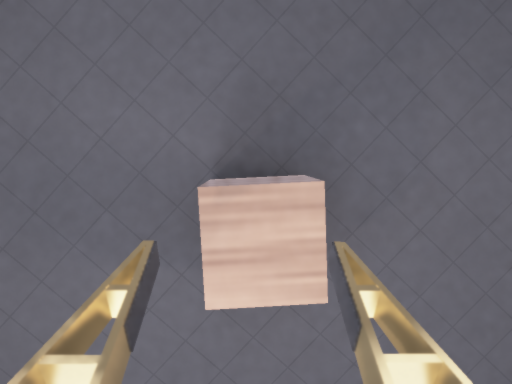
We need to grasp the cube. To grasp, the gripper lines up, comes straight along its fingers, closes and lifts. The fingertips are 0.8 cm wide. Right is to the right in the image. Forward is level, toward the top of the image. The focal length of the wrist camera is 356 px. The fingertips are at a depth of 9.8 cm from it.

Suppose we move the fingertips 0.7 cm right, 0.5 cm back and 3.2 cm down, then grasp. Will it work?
Yes.

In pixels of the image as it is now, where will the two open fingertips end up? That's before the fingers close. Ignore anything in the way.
(198, 243) and (326, 244)

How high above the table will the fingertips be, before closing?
2.4 cm

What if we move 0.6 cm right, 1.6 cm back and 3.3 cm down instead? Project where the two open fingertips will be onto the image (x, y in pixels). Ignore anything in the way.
(198, 270) and (324, 270)

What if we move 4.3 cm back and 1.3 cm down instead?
(171, 372) and (317, 372)

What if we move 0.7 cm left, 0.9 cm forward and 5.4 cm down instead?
(172, 197) and (283, 198)

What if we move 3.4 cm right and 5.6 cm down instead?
(269, 217) and (376, 218)

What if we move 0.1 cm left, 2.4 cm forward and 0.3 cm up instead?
(148, 164) and (328, 166)

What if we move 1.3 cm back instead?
(159, 298) and (328, 298)

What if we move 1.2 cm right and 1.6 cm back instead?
(204, 309) and (372, 309)

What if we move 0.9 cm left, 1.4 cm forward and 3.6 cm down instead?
(155, 190) and (282, 191)
